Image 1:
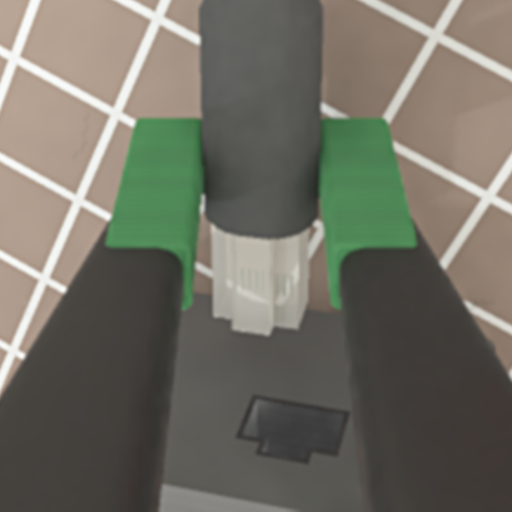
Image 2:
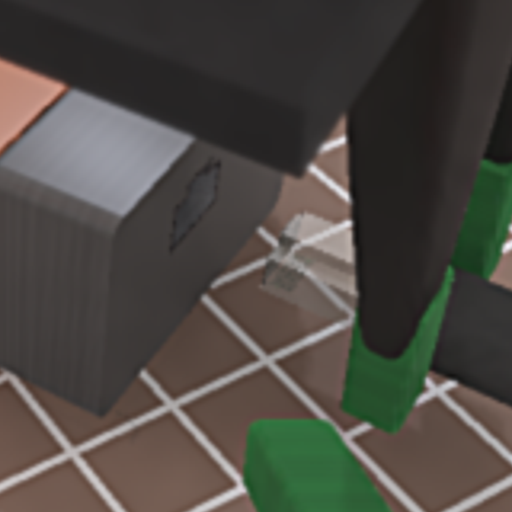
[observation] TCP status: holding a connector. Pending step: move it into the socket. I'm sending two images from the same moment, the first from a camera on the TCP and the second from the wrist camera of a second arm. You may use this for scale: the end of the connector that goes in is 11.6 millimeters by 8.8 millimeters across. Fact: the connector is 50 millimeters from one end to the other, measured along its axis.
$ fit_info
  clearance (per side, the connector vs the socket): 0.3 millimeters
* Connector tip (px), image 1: (261, 309)
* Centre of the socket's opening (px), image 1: (293, 424)
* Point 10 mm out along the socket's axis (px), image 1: (293, 363)
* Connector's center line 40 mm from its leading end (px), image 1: (261, 36)
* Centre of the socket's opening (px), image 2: (195, 205)
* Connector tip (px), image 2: (282, 250)
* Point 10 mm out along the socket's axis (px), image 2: (259, 230)
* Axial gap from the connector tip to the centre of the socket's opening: 11.7 mm
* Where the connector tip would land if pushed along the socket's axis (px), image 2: (210, 221)
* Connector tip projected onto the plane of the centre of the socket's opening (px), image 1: (262, 378)
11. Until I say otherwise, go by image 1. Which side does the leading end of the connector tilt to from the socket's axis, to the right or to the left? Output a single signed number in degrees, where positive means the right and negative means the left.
-1
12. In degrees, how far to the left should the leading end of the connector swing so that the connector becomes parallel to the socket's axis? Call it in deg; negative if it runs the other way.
-1
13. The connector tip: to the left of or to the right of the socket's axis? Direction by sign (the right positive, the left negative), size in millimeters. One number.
-4.2
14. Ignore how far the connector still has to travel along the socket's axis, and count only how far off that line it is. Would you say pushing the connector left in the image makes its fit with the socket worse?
Yes
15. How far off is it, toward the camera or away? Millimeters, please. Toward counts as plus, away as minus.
-9.3 mm
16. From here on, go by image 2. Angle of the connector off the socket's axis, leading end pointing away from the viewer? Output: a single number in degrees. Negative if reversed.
0
